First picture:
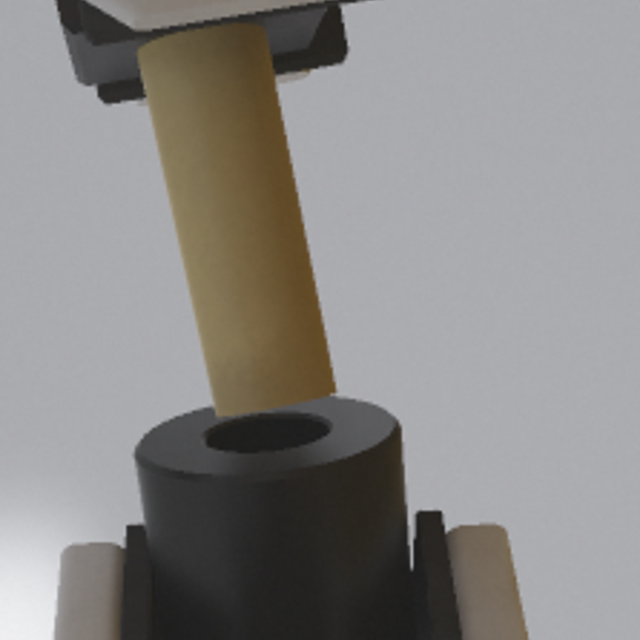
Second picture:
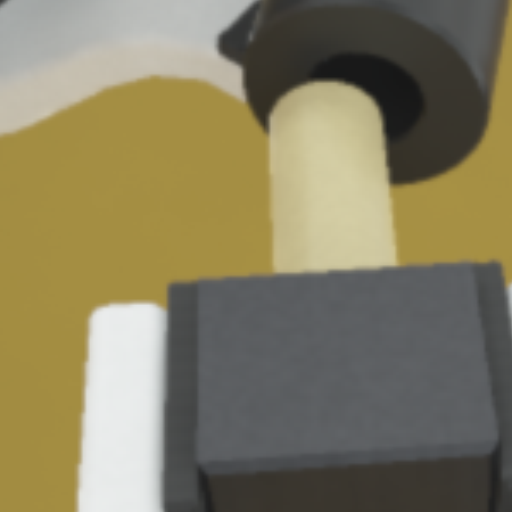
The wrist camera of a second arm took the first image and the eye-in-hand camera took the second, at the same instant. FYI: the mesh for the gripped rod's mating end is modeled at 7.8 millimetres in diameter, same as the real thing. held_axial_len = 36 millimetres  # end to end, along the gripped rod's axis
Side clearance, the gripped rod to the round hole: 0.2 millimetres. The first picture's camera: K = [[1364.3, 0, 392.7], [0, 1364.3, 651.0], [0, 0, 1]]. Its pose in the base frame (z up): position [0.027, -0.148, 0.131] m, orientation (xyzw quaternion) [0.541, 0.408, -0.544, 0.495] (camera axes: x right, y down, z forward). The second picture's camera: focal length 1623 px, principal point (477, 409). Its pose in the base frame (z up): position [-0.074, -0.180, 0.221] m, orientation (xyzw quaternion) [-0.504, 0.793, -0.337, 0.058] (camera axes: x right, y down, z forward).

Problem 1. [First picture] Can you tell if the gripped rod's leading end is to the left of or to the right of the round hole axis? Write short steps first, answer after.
Tip at (276, 404), round hole at (267, 431)
Gap along the axis ≈ 2.4 mm
Pushed straight in, it lands at (280, 440)
Its miss has a component of 12.4 px right
Scale that way ≈ 15.37 px/mm
Offset = 12.4 / 15.37 = 0.8 mm
So: Right

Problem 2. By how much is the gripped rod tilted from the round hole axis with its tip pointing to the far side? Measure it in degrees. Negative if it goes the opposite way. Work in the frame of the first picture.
-13

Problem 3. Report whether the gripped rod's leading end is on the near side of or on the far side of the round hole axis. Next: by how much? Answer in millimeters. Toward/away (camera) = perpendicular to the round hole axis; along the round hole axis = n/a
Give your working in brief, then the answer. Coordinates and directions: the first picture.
The first picture: tip at (276, 404), round hole at (267, 431)
The second picture: tip at (325, 127), round hole at (364, 100)
Let g be the gap along the axis, d the offset away from the first picture's camera, and s the offset to the right in the first picture
s ≈ 0.8 mm
In the first picture it looks 1.6 mm out along the axis: 0.96 g + 0.29 d = 1.6
In the second picture it looks -2.2 mm across the axis (right is positive): 0.99 d + 0.13 s = -2.2
Solving: g = 2.4 mm, d = -2.3 mm
So: 2.3 mm to the near side

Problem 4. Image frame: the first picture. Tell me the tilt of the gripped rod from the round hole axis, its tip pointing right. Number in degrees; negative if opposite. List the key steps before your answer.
Tip at (276, 404)
20 mm back along its center line: (207, 73)
If it were straight, that would be at (239, 64)
The difference has a component of 32.8 px left
At about 17.09 px/mm, that's 32.8 / 17.09 = 1.9 mm
Its rear end leans asin(1.9 / 20) = 5° that way, so its tip points right
So: 5

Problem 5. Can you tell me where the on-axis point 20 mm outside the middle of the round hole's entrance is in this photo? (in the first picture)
(230, 107)

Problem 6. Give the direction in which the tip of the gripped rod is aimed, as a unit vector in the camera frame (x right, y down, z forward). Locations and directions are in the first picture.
[0.19, 0.95, 0.24]

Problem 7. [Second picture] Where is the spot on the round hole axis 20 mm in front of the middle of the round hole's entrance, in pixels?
(310, 318)

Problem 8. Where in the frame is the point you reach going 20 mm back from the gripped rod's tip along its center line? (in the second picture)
(340, 335)

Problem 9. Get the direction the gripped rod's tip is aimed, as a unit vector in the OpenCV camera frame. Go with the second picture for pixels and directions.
[-0.11, -0.75, 0.65]

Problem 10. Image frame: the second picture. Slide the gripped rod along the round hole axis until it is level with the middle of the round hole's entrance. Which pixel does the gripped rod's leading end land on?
(331, 103)

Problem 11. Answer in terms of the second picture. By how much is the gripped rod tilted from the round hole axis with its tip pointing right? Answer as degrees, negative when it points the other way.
-12

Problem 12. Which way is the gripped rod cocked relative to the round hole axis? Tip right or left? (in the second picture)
Left
